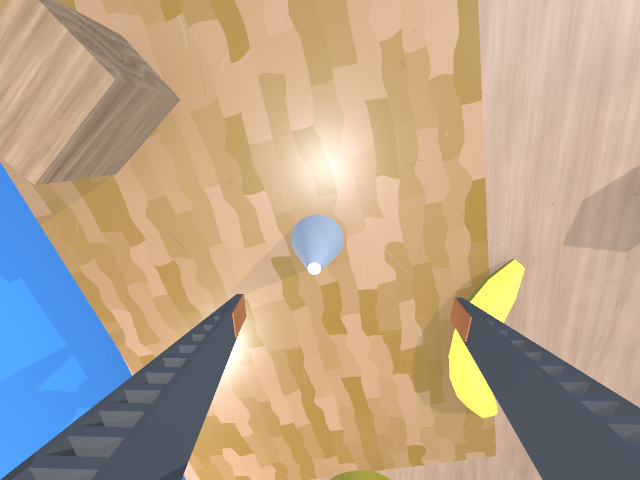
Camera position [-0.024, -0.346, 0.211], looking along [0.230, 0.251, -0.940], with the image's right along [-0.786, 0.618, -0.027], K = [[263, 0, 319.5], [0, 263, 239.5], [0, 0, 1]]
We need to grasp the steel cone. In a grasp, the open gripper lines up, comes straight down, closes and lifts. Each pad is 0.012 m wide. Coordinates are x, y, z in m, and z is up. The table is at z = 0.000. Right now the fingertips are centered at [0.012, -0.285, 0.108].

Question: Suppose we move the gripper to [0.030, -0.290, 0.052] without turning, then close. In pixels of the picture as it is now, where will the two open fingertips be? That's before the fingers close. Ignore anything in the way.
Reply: [245, 266] and [386, 268]

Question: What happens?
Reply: It's held firmly, and lifts cleanly.

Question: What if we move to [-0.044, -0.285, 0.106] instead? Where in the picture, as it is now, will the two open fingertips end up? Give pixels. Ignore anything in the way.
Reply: [341, 235] and [571, 237]

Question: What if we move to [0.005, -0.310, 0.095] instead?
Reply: [226, 247] and [426, 249]

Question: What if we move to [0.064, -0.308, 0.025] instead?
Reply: [207, 259] and [328, 261]

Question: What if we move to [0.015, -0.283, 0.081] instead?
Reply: [257, 283] and [427, 285]

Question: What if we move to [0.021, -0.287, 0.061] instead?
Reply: [253, 269] and [403, 271]

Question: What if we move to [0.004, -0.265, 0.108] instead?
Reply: [286, 325] and [488, 328]

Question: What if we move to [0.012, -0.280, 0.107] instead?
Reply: [252, 312] and [456, 315]
